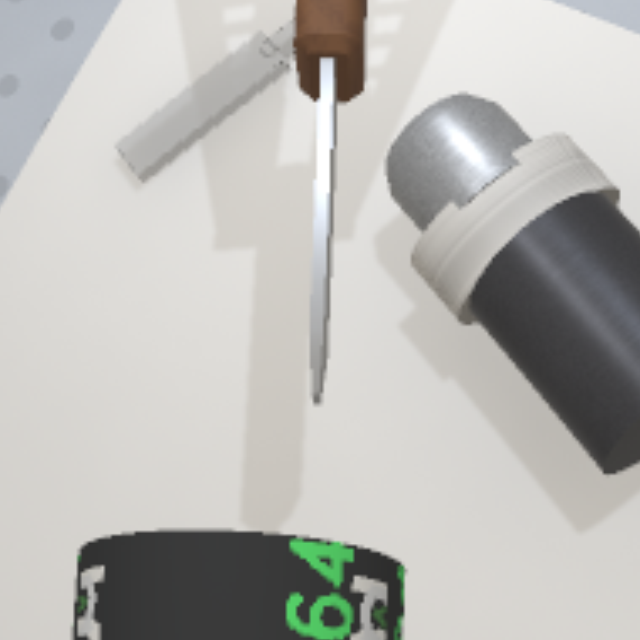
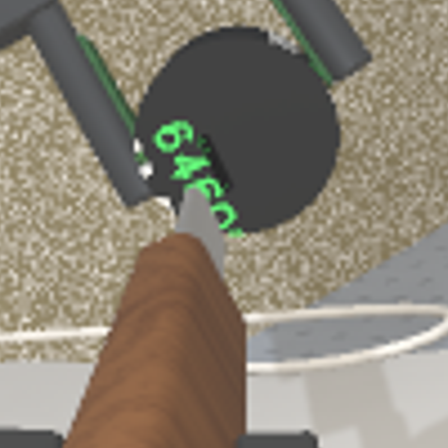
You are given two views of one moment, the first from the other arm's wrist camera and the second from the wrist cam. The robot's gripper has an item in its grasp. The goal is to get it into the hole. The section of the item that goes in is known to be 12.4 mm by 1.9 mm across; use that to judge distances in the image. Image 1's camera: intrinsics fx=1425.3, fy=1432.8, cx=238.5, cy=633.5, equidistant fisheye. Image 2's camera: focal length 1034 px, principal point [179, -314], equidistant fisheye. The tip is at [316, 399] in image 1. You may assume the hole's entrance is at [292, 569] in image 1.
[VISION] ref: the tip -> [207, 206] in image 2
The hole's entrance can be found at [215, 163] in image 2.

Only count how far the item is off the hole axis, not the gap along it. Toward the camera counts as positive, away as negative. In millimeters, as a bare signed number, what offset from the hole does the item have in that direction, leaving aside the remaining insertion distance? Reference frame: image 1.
-2.5
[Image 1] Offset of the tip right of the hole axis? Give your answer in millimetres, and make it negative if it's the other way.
2.1
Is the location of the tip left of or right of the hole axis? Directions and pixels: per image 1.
Right
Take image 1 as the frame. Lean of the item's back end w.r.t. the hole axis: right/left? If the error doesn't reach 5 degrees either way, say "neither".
neither
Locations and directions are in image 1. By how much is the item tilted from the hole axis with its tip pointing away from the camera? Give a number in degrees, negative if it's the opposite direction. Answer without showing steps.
0
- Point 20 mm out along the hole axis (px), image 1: [299, 421]
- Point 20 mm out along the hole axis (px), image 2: [211, 185]
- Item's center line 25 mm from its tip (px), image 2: [201, 243]
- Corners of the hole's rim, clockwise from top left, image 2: [195, 138], [207, 133], [235, 188], [223, 193]
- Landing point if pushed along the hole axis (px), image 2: [212, 178]
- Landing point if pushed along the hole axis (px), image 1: [308, 573]
